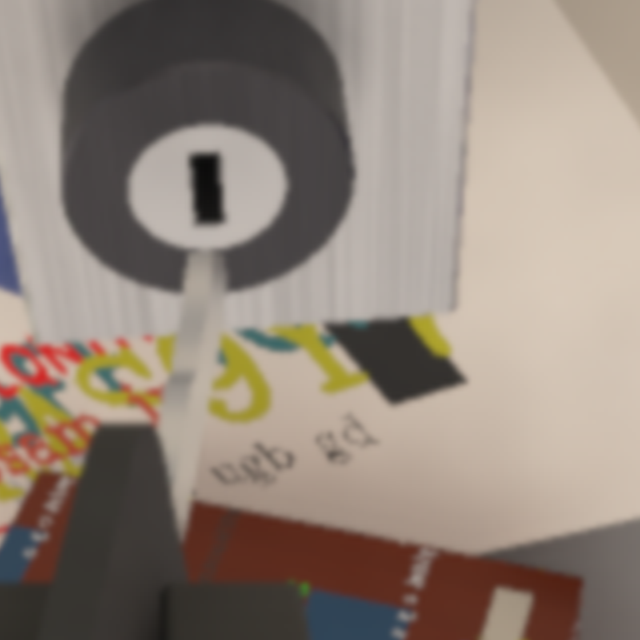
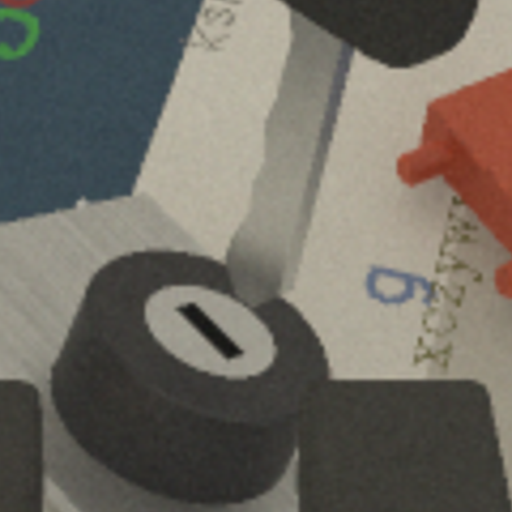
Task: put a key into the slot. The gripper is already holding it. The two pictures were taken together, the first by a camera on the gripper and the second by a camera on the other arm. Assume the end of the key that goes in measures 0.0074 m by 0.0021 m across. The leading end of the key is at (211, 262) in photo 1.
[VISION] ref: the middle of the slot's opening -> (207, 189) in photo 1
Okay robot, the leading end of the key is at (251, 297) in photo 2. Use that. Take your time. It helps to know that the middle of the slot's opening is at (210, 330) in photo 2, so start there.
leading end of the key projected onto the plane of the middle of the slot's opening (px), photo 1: (208, 212)
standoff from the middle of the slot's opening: 6.5 mm
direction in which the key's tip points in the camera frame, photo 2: [-0.17, 0.79, 0.59]
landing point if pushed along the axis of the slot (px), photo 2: (227, 347)
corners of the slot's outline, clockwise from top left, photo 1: (187, 153), (220, 150), (225, 224), (194, 226)
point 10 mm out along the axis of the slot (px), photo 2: (247, 251)
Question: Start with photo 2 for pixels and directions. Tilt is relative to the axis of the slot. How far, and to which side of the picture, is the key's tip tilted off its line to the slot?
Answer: 9° to the right
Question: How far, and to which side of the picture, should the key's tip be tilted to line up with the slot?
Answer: 9° to the left
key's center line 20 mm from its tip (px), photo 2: (293, 123)
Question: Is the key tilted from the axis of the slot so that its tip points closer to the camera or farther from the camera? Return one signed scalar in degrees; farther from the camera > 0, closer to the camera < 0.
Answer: 5
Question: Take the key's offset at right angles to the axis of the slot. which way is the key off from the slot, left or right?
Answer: right
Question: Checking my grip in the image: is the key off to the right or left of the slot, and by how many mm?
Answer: Right, 2.2 mm
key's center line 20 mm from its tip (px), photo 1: (179, 420)
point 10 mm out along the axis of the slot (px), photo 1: (211, 268)
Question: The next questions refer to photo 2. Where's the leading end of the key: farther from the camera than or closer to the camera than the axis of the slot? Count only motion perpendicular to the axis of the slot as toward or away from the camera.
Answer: closer
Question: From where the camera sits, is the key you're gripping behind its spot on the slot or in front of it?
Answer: In front
